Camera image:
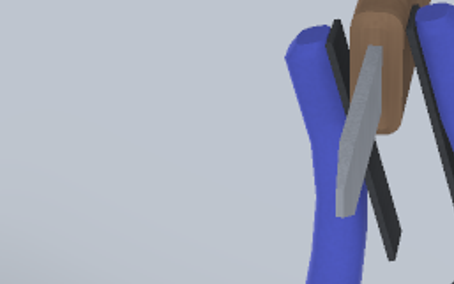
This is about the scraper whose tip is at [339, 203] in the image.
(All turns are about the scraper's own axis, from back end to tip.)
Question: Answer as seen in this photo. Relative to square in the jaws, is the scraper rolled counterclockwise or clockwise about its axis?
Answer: Clockwise

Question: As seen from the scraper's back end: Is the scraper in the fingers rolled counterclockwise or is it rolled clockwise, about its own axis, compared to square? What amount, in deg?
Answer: 15° counterclockwise

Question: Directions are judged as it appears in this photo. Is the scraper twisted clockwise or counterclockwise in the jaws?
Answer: Clockwise
